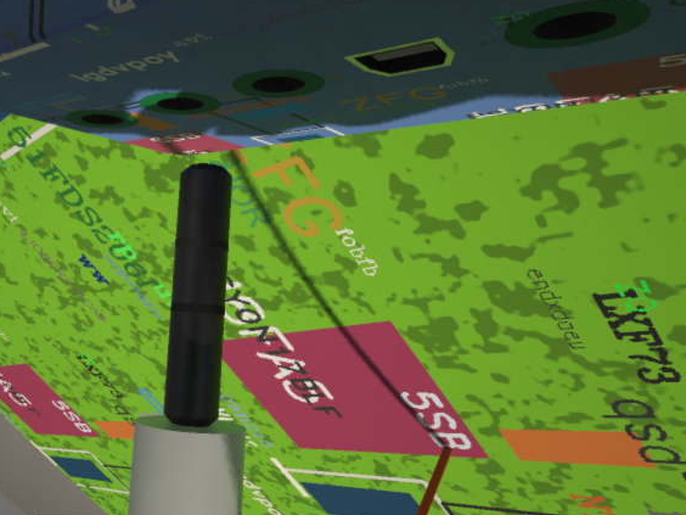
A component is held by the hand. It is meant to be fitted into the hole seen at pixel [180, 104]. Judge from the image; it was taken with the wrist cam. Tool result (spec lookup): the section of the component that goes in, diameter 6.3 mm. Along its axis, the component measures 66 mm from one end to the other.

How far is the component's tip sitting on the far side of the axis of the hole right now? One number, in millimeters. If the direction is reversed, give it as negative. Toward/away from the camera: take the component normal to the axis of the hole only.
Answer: -9.6

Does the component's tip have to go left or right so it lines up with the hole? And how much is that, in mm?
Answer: left, 3.6 mm

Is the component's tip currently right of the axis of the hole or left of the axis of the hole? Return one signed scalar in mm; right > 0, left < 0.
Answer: 3.6

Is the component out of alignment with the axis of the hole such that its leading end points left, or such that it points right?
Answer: right

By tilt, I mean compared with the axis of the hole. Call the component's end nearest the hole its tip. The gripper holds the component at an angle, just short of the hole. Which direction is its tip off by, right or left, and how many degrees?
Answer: Right, 2 degrees

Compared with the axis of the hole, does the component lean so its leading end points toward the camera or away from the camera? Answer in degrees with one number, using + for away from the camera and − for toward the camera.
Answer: 5

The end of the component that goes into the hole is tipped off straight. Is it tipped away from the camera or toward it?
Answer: away
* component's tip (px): (206, 168)
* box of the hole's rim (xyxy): [156, 97, 204, 110]
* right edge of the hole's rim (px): (204, 104)
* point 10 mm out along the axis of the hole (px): (178, 175)
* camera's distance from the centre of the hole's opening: 8.9 cm
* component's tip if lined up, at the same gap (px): (178, 179)
